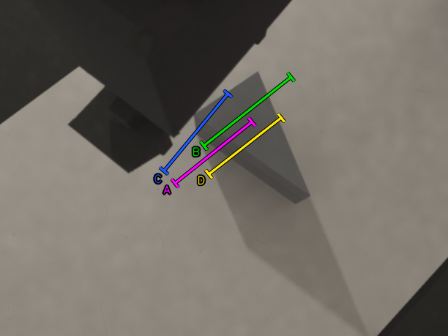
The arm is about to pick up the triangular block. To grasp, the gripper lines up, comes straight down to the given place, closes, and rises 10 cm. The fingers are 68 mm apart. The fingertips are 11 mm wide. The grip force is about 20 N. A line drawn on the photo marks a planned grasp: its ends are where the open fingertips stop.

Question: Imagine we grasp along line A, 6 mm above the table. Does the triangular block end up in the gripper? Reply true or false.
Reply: false
